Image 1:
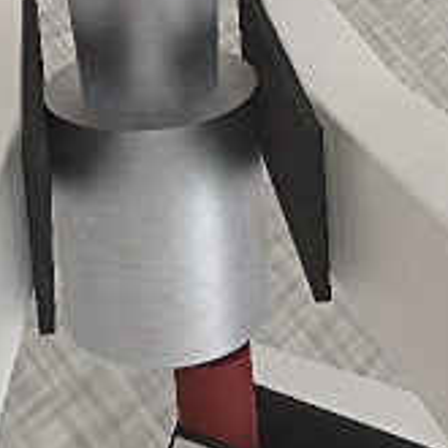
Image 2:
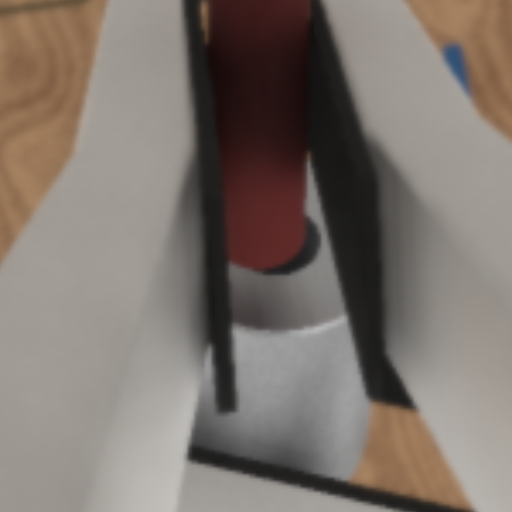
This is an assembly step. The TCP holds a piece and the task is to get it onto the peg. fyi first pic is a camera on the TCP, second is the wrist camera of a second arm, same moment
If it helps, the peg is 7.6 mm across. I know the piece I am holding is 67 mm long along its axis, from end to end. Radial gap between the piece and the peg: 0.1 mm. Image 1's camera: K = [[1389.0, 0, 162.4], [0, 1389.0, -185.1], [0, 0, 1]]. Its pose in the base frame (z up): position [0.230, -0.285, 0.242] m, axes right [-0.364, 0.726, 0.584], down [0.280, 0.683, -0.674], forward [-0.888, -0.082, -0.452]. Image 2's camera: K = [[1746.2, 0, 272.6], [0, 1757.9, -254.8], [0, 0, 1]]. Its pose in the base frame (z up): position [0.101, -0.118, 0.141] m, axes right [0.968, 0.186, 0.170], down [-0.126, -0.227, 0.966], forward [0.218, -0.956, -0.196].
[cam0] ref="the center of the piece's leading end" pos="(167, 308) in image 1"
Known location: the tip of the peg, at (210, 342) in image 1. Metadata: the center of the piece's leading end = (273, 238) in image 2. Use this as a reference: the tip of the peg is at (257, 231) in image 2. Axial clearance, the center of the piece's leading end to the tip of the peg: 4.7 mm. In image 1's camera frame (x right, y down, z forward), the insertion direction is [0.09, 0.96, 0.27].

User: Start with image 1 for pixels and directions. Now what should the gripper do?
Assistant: Swing the piece's back end 2.9° toward the camera, pivoting on its leading end. Shift the piece 4 mm right and 1 mm away from the camera. Then guide it straight on.
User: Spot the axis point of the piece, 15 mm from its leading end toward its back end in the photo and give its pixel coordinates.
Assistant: (155, 161)
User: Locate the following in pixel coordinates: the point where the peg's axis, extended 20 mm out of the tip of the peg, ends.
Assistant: (192, 154)
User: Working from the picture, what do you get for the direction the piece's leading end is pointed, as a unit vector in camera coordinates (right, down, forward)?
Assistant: [0.07, 0.97, 0.22]
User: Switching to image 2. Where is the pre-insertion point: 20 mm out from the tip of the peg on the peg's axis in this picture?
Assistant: (256, 398)
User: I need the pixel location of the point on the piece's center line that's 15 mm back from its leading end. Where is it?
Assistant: (262, 362)
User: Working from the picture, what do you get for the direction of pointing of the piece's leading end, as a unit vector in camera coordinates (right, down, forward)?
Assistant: [0.06, -0.85, -0.52]
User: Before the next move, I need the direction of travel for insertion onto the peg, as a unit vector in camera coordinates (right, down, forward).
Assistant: [0.01, -0.85, -0.53]
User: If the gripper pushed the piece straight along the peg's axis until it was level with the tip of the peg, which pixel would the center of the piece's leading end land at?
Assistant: (273, 197)
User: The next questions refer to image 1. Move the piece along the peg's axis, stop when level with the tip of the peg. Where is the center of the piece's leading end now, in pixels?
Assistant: (171, 350)
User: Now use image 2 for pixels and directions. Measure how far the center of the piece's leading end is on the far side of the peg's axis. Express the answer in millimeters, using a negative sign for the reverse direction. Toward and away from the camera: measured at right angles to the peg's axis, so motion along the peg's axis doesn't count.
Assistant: 4
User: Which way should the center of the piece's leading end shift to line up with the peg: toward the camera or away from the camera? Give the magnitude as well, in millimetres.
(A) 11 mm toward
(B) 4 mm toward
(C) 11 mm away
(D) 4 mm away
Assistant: B
